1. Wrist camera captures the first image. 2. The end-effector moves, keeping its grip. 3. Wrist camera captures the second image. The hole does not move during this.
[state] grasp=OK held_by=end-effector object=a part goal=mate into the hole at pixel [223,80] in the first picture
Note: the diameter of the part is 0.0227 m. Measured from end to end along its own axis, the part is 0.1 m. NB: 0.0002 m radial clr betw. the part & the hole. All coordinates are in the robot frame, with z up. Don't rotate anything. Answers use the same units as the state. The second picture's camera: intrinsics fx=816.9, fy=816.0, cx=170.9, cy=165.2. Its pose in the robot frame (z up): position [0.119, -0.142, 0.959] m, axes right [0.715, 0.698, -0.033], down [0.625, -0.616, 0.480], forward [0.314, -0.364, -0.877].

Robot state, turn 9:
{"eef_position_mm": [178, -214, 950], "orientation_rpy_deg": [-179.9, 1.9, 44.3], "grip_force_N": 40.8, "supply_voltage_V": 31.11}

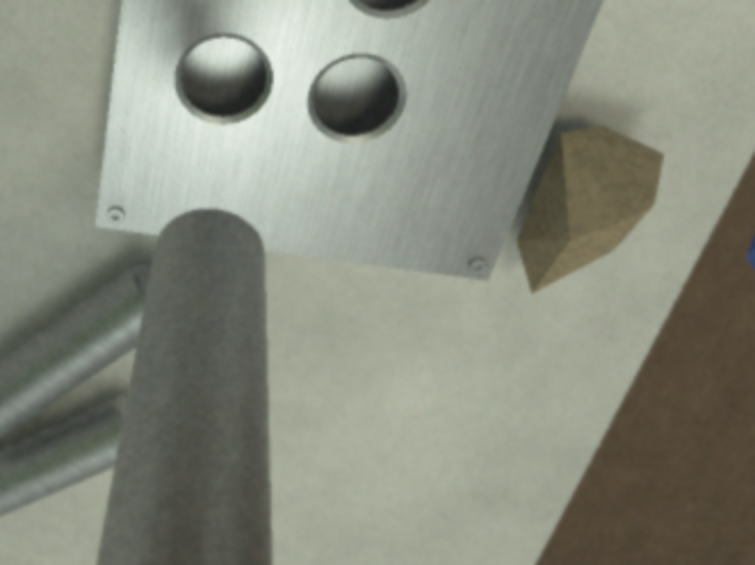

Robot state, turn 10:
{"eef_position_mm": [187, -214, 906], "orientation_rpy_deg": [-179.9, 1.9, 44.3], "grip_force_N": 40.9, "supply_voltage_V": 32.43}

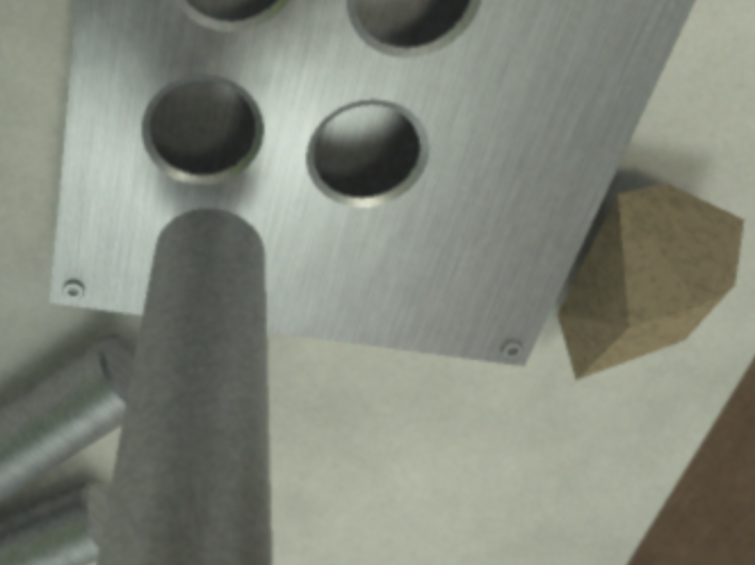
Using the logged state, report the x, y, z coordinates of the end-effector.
[187, -214, 906]

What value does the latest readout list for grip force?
40.9 N

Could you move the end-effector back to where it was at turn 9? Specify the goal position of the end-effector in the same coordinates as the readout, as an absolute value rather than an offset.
[178, -214, 950]
